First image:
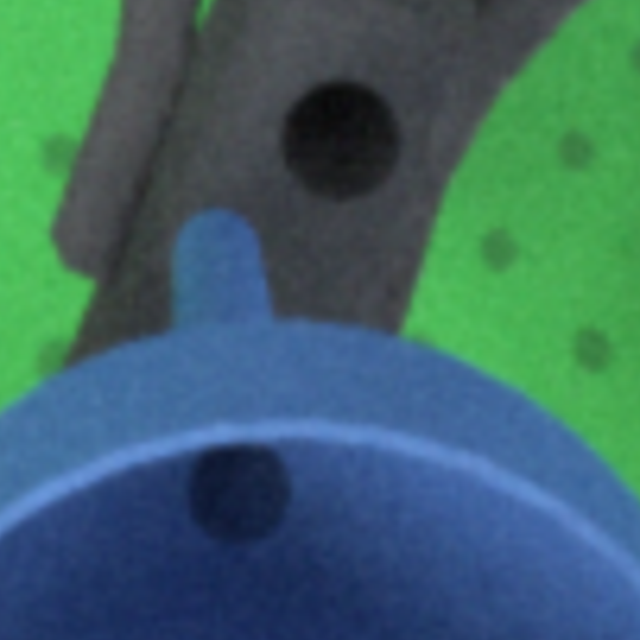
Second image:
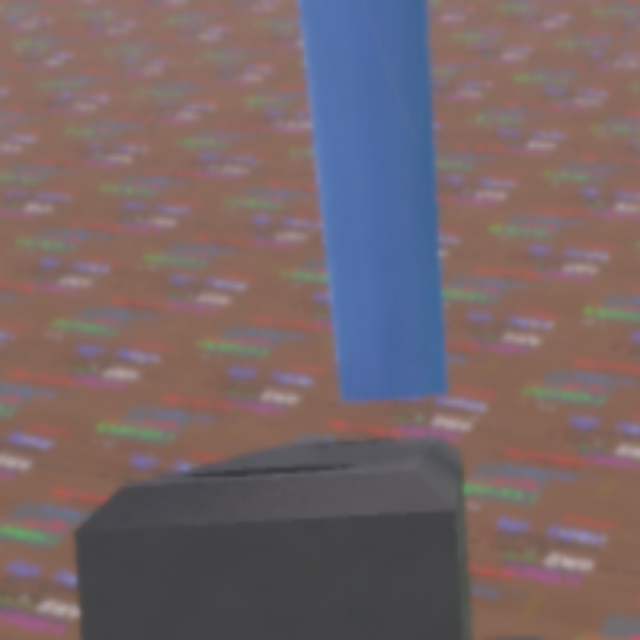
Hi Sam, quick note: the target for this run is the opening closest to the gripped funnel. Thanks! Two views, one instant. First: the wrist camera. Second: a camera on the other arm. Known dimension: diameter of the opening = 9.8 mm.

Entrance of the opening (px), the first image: (341, 140)
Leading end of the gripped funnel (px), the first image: (216, 253)
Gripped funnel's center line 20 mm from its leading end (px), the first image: (228, 382)
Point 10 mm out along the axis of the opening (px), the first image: (349, 197)
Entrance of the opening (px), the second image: (271, 470)
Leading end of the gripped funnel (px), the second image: (394, 396)
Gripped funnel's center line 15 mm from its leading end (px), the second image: (375, 156)
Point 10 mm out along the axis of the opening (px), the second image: (261, 293)
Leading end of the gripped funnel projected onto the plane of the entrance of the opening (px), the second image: (397, 457)
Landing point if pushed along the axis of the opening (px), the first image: (216, 230)
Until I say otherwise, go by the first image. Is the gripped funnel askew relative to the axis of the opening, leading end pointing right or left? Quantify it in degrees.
2° left
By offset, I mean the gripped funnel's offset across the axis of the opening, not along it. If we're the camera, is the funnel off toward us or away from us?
away from us
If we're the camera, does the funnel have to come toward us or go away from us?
toward us
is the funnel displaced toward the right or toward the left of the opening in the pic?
toward the left
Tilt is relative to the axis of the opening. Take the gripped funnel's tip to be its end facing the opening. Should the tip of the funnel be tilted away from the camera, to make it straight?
No
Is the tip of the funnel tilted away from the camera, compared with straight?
Yes
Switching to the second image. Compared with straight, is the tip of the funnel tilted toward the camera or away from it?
The tip is tilted 2° away from the camera.
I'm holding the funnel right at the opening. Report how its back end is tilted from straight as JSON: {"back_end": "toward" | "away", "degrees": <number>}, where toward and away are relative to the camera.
{"back_end": "toward", "degrees": 2}
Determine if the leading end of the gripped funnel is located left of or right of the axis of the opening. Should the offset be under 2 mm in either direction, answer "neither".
Right
